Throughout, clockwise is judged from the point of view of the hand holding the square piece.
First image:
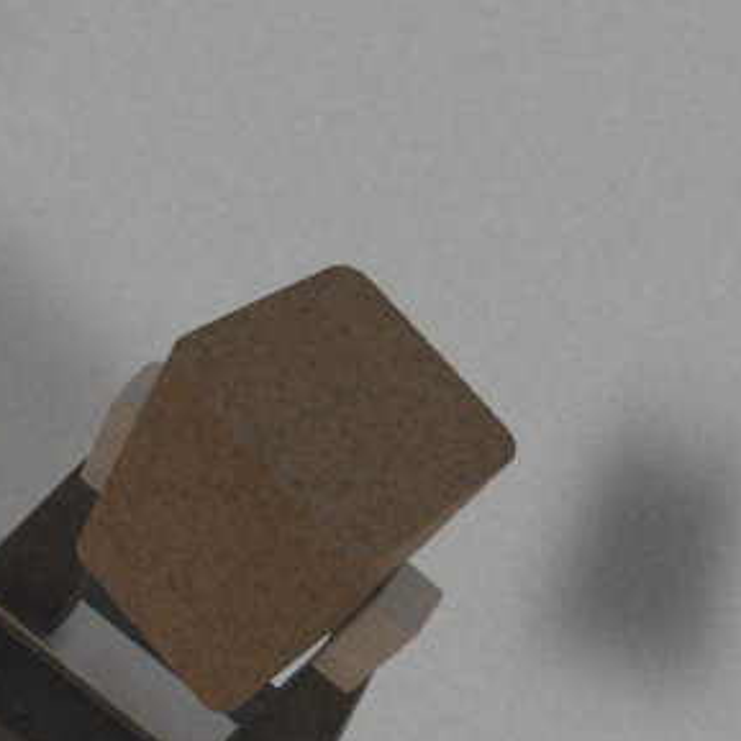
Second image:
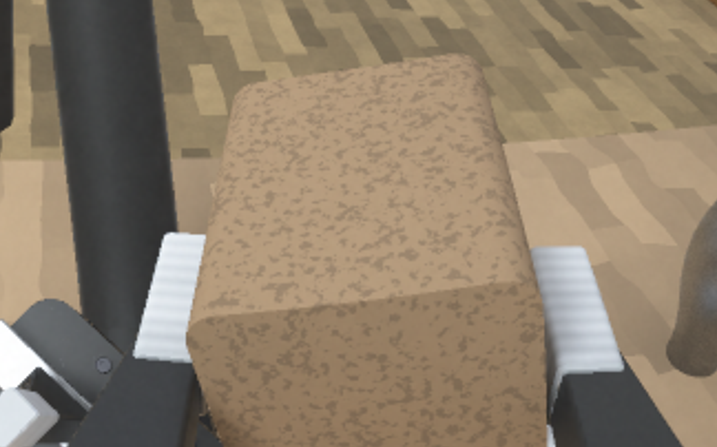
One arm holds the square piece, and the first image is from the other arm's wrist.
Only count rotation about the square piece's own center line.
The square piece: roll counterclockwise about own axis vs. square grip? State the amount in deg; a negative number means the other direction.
+12
